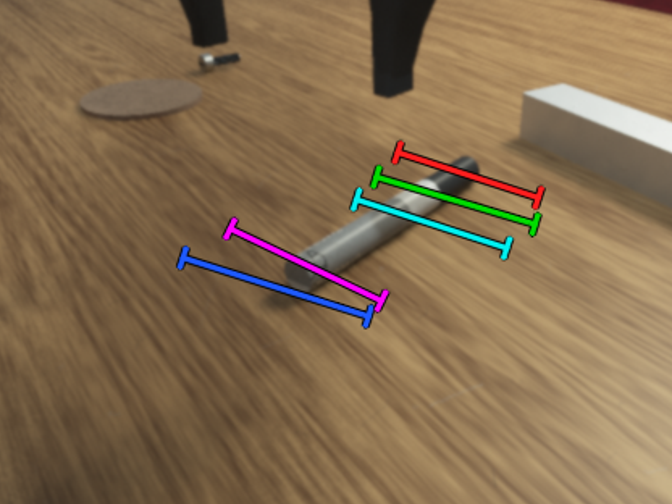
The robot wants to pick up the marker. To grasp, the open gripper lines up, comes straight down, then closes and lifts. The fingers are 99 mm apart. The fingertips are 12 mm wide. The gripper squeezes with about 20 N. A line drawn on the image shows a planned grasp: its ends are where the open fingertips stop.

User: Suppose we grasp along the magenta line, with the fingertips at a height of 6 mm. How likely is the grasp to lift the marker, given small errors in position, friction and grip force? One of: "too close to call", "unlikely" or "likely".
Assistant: likely
